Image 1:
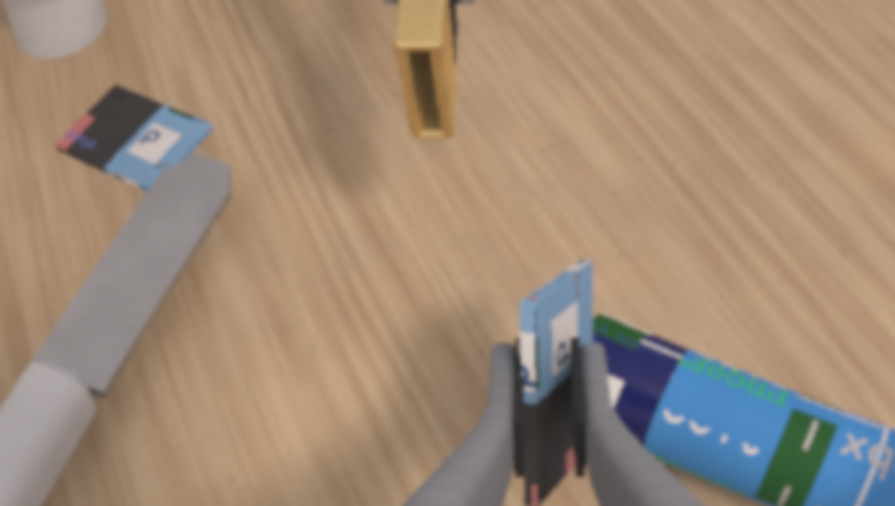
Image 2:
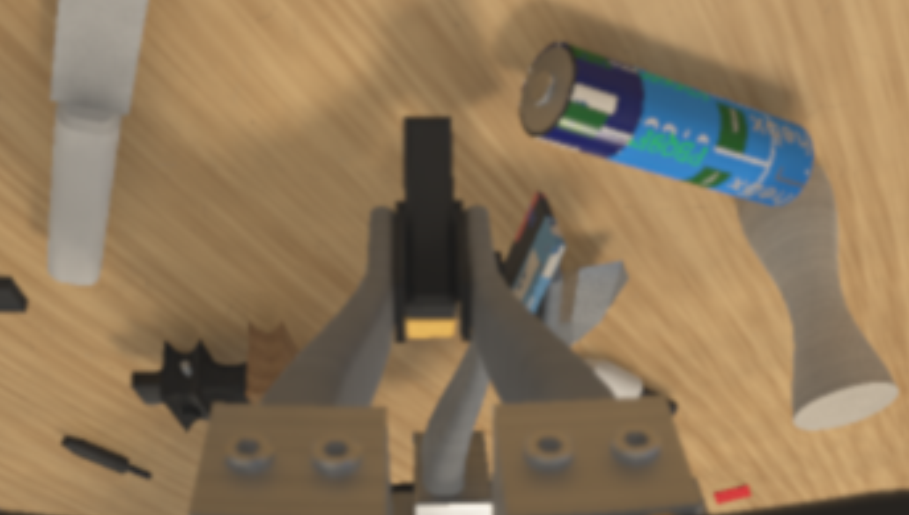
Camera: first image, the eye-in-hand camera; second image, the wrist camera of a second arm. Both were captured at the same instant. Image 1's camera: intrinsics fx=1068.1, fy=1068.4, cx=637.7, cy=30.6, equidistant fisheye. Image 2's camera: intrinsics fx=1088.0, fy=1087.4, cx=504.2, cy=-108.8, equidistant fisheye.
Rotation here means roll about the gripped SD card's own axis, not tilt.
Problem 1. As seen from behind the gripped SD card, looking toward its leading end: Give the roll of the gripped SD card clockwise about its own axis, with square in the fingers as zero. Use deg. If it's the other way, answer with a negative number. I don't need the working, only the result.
-22
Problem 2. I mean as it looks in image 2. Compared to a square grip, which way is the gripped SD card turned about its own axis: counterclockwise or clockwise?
Clockwise
